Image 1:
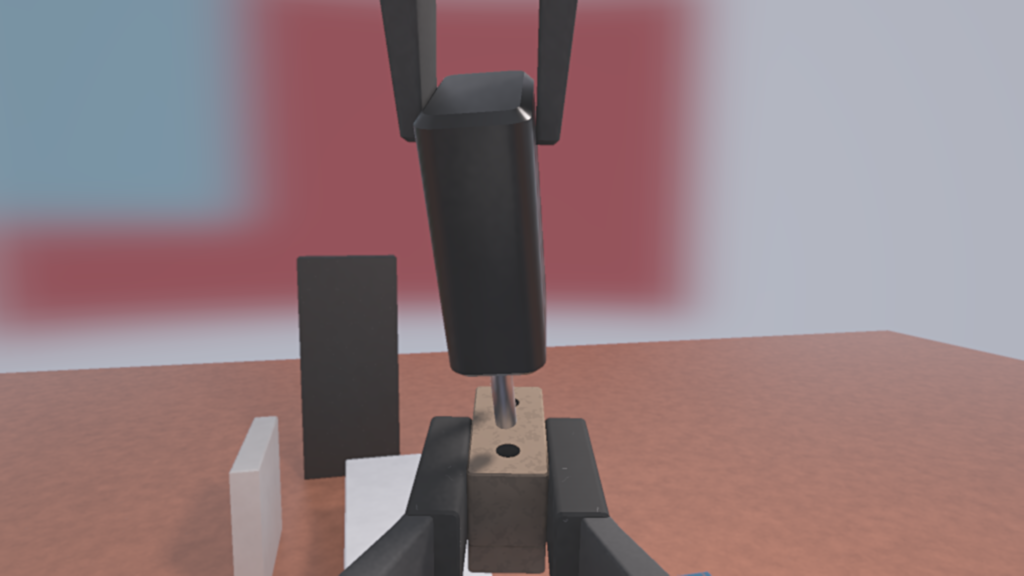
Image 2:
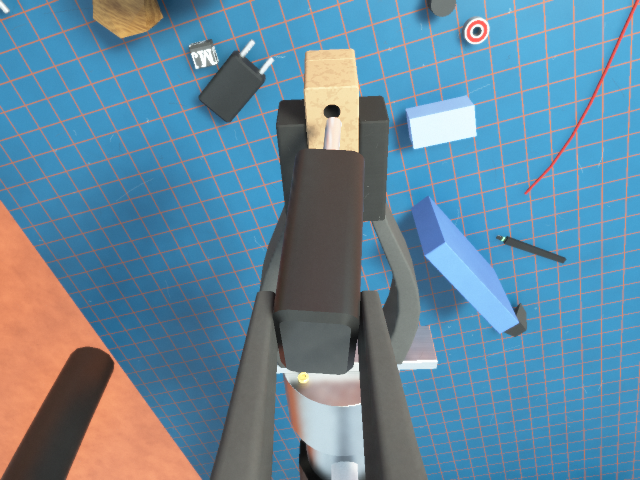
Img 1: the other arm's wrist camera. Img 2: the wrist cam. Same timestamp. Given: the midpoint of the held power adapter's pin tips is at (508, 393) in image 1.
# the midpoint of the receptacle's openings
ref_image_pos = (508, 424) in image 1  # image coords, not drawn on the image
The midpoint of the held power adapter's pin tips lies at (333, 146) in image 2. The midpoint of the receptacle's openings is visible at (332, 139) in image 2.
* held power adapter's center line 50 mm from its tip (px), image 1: (486, 168)
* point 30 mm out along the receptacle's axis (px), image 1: (510, 293)
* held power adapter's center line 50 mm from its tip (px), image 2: (320, 297)
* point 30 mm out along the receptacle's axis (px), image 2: (335, 204)
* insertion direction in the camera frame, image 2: [-0.01, -0.72, 0.70]
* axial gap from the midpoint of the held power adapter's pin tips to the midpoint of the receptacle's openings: 6.5 mm
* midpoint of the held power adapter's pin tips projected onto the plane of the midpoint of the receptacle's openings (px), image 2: (332, 133)
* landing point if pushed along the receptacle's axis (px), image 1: (508, 420)

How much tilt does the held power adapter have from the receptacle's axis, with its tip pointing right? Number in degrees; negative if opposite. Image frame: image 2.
+5

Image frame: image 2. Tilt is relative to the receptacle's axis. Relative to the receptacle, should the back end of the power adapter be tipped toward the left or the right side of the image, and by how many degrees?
Toward the right side, 5 degrees

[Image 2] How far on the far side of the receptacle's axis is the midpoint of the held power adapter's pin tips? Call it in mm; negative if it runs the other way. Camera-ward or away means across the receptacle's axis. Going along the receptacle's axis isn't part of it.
-1.9

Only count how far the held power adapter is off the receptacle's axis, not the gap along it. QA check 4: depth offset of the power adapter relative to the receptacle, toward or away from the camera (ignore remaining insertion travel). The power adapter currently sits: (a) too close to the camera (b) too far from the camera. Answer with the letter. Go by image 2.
a

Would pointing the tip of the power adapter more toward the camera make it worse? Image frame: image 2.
Yes

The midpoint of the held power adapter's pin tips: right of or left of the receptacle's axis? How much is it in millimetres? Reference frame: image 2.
0.0 mm

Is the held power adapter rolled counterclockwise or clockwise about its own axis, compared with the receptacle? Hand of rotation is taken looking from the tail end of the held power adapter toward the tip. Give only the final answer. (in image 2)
clockwise
